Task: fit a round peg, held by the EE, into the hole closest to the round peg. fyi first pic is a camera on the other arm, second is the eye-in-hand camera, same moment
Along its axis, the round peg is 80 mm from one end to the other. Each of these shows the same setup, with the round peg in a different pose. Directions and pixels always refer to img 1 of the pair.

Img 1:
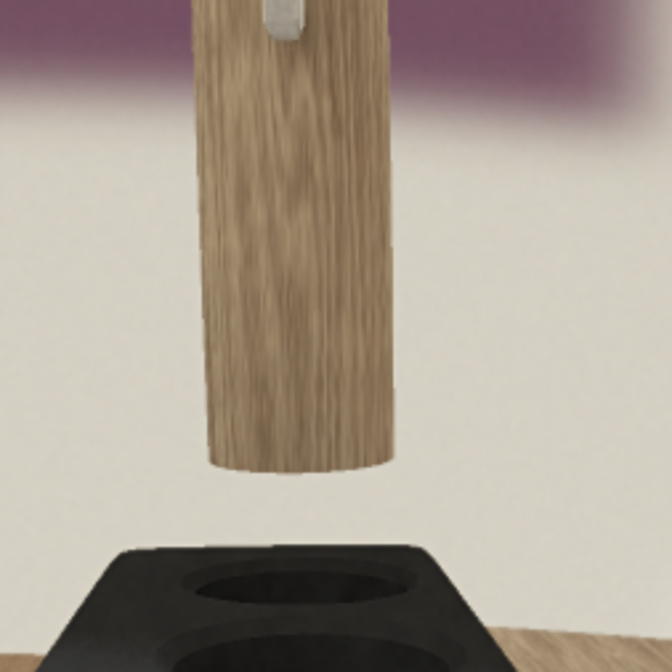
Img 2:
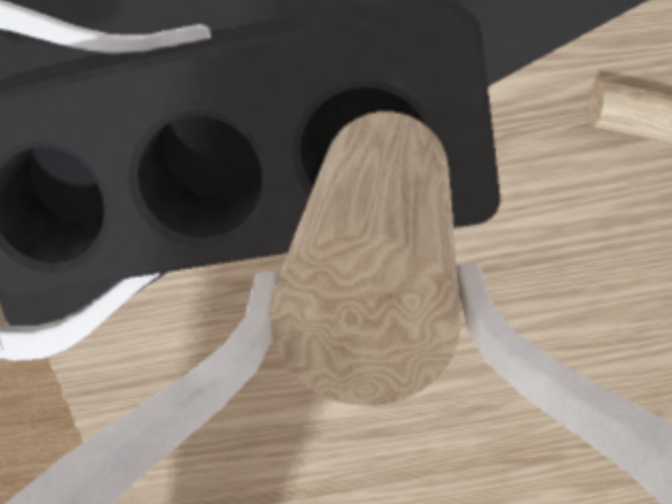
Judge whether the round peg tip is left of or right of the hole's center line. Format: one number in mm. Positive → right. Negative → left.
0

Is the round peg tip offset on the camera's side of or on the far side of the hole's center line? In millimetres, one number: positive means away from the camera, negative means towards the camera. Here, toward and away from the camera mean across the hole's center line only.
5
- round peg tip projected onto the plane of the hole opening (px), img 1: (302, 572)

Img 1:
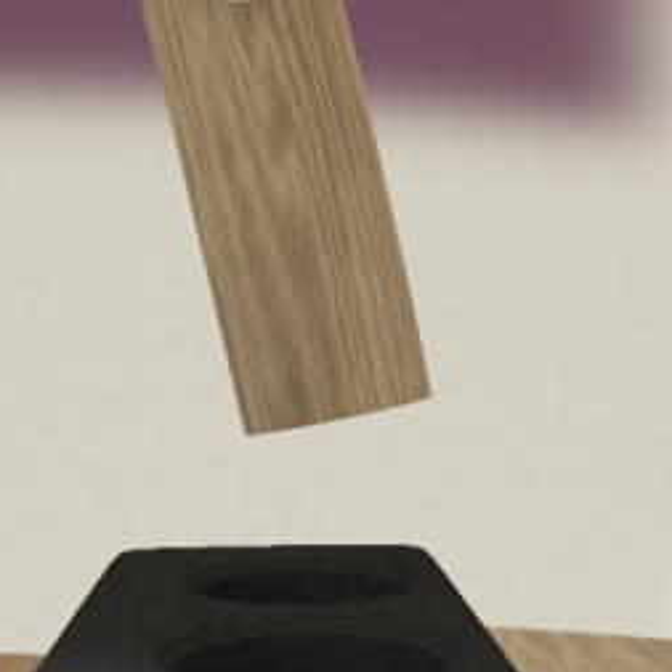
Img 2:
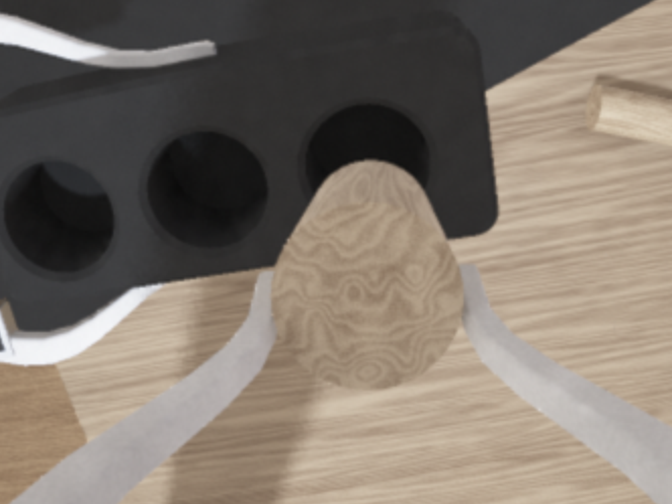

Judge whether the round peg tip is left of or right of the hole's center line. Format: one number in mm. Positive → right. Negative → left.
6

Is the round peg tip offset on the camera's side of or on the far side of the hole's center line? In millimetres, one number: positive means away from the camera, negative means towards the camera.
0
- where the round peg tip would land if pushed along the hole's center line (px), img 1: (338, 579)

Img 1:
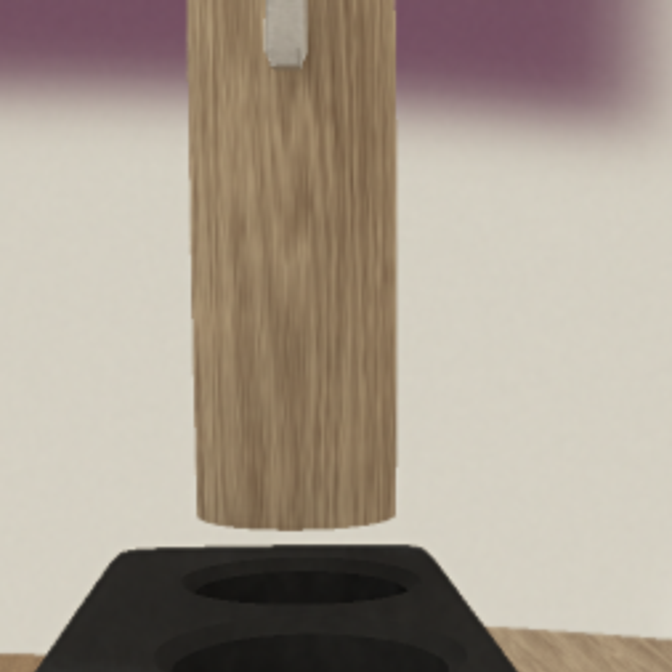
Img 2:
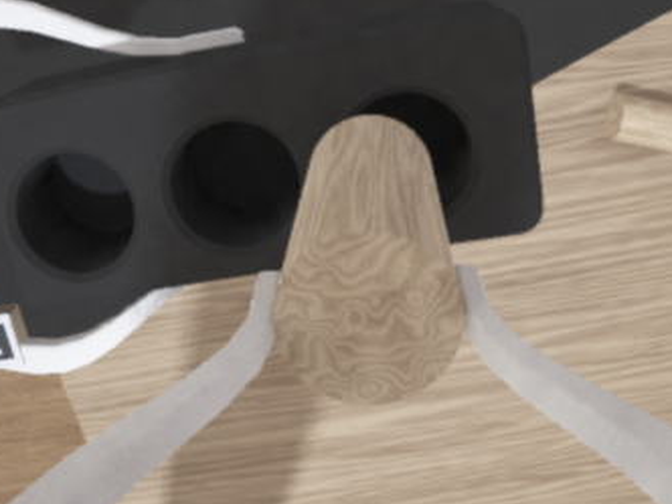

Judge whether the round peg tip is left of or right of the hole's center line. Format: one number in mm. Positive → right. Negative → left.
-1

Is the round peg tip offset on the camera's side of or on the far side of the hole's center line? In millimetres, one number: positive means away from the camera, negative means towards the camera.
-9
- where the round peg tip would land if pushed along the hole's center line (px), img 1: (297, 591)

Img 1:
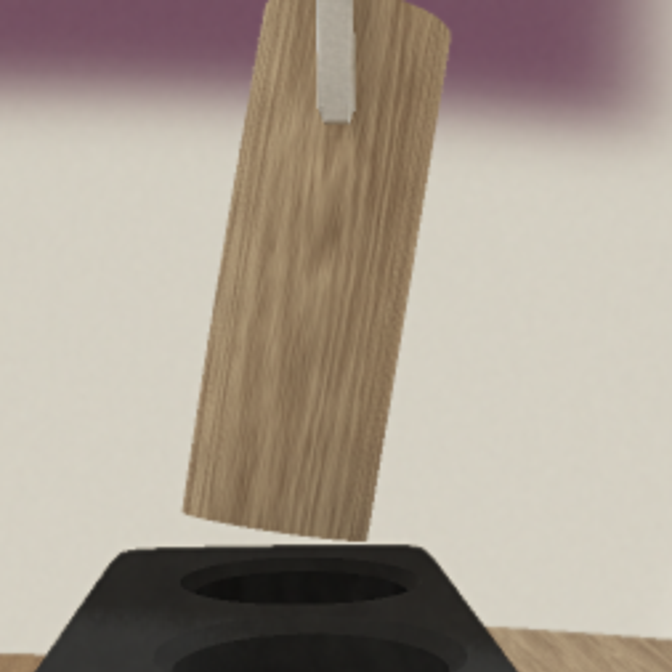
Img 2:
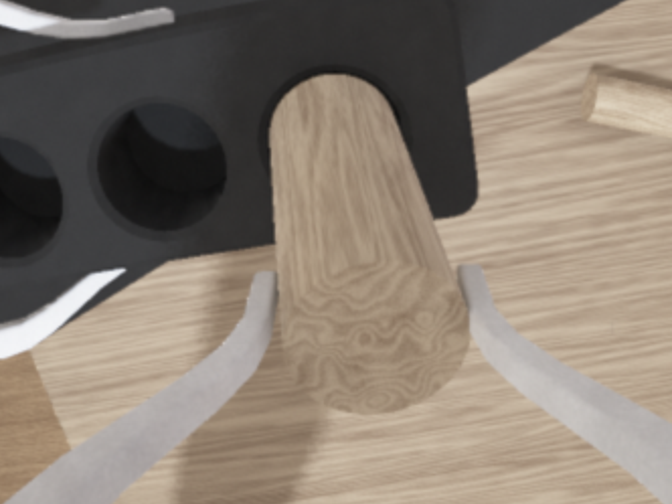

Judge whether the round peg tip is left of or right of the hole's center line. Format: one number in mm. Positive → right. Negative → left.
-4

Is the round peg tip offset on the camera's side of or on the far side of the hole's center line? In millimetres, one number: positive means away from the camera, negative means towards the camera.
0
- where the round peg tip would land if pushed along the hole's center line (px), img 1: (275, 578)

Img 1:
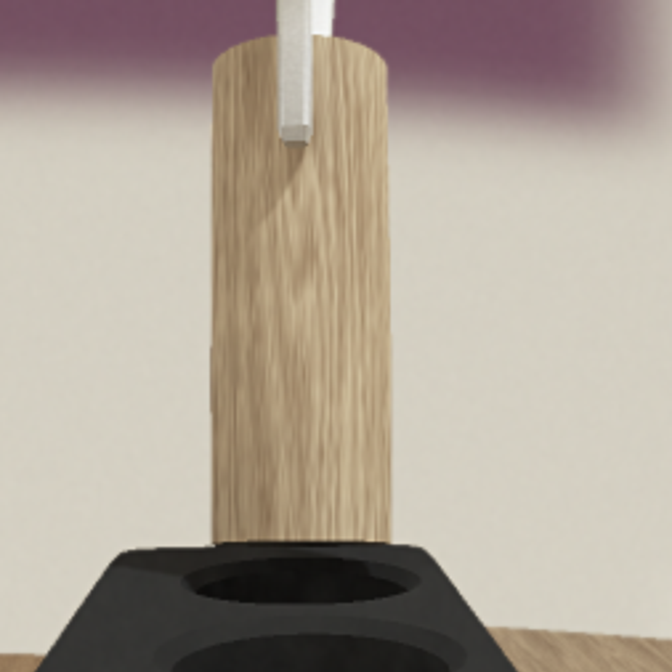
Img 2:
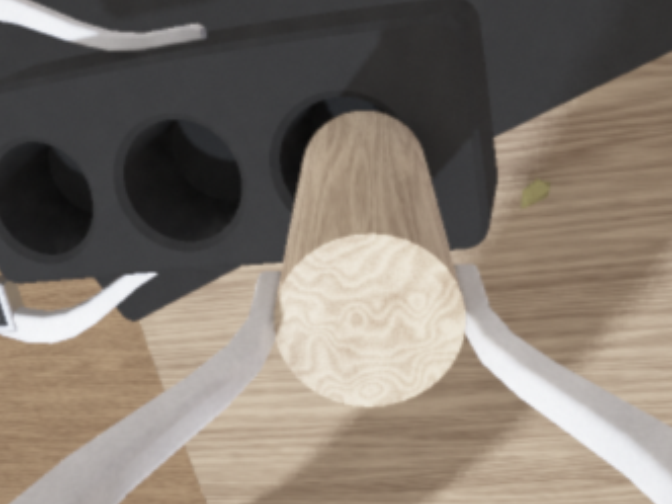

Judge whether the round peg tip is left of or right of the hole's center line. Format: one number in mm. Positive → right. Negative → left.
0

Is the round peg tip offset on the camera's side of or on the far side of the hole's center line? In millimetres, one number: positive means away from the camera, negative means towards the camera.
6
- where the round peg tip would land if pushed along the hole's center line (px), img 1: (302, 571)

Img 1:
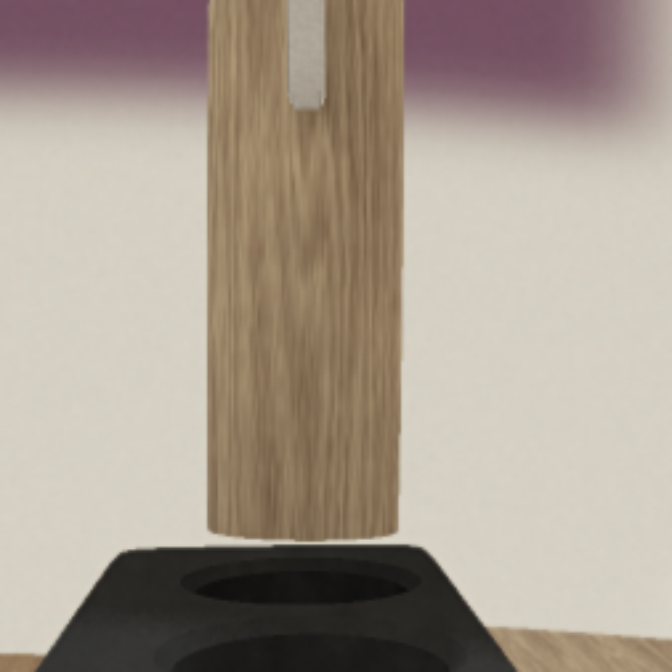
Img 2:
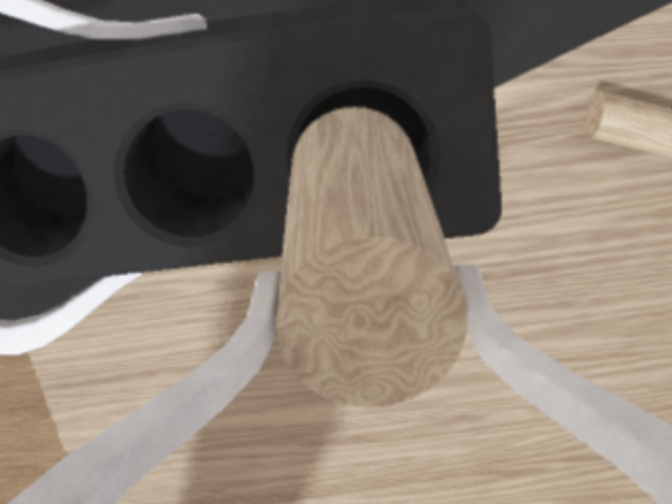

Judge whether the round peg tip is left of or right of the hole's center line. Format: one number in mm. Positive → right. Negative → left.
0

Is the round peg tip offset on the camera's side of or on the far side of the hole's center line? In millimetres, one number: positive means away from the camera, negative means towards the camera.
-2
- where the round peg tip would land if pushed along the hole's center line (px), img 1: (303, 581)
